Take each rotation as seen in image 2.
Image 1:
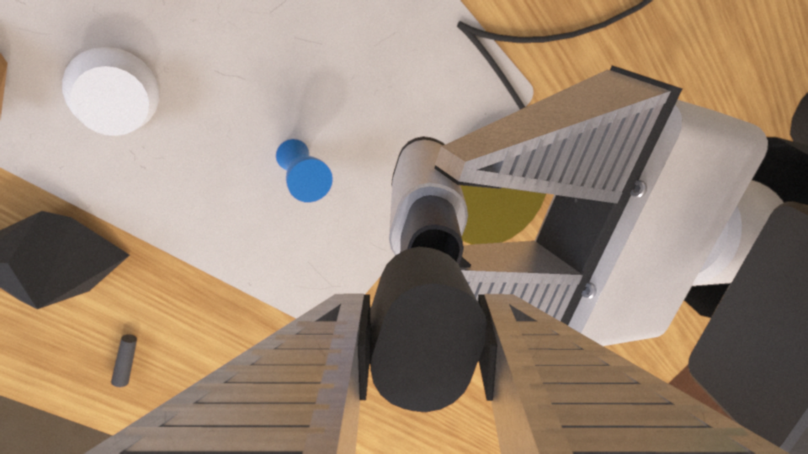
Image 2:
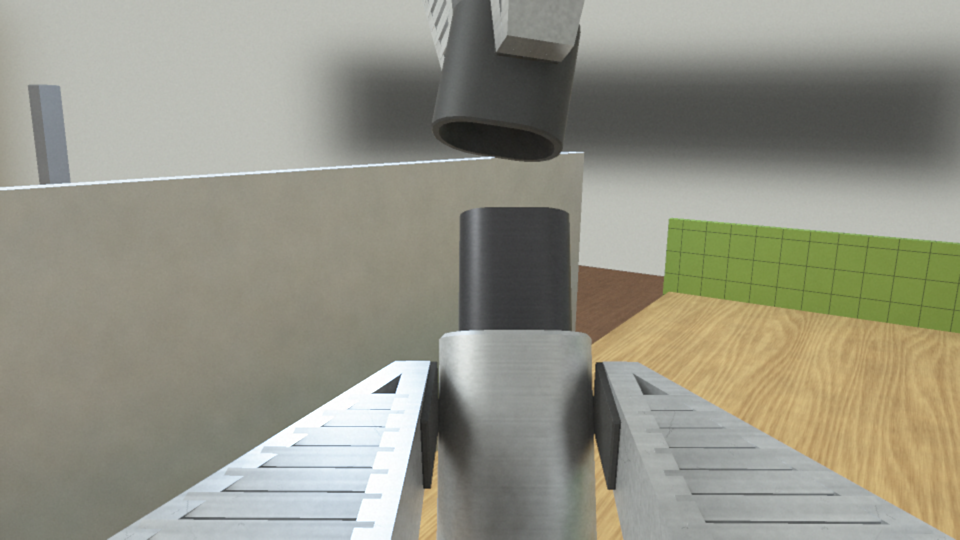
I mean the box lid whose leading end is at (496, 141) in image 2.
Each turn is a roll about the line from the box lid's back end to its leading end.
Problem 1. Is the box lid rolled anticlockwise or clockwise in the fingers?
Anticlockwise
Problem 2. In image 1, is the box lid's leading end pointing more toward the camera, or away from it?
Away
